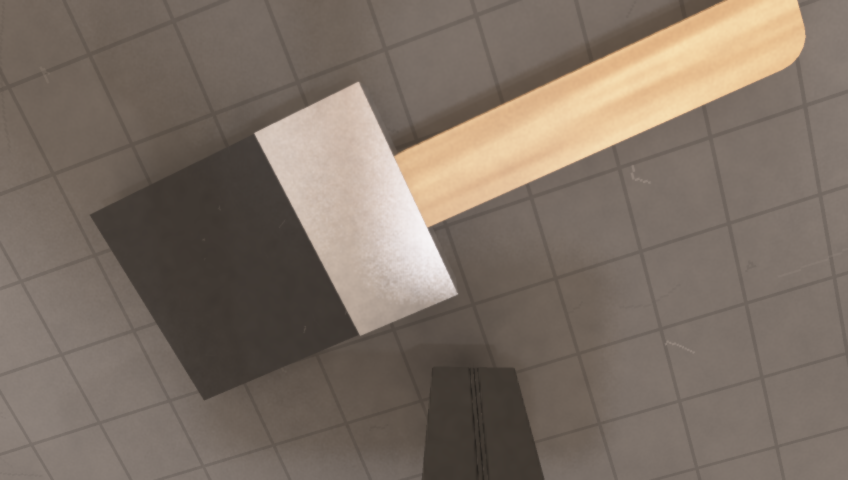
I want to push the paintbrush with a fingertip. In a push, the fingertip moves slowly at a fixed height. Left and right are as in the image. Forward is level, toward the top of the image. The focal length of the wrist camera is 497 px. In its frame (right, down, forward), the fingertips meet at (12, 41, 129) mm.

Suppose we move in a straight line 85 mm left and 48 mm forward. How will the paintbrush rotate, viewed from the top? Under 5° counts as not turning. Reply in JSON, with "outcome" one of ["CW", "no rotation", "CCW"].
{"outcome": "CW"}

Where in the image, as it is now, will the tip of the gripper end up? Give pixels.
(126, 213)

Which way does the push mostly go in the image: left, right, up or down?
left

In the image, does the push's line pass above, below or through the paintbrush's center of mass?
Below it
